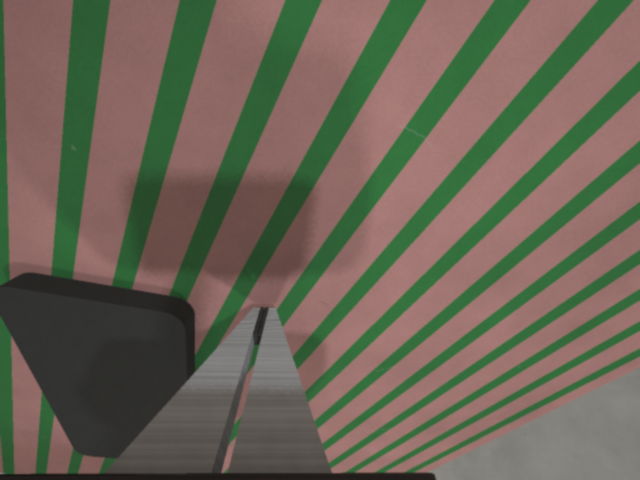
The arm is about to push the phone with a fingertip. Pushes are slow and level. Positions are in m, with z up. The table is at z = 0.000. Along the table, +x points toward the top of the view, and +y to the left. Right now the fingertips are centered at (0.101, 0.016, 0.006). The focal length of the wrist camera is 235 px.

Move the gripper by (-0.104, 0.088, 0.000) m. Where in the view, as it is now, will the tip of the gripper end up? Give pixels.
(151, 424)

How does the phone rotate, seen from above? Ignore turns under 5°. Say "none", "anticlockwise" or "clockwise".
clockwise
